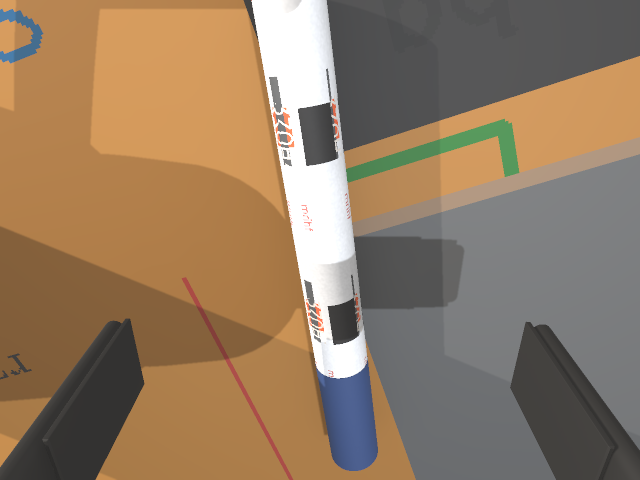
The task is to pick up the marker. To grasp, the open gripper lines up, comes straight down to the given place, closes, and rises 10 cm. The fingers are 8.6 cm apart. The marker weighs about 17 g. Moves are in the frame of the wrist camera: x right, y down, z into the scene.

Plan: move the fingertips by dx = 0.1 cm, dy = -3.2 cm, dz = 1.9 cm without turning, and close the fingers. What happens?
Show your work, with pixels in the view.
Open fingertips: (171, 216) and (491, 218)
Their height above the table: 0.6 cm
Way in: clear.
The fingers overlap it by 1.0 cm from their tips.
Width at the pads: 1.7 cm
Once gripped, the pads press on it head-on.
Weight: about 17 g
Center of mass: (329, 277), 1.8 cm horizontally from the middle of where it's gripped
The pads can hold that.
Answer: It's held firmly, and lifts cleanly.
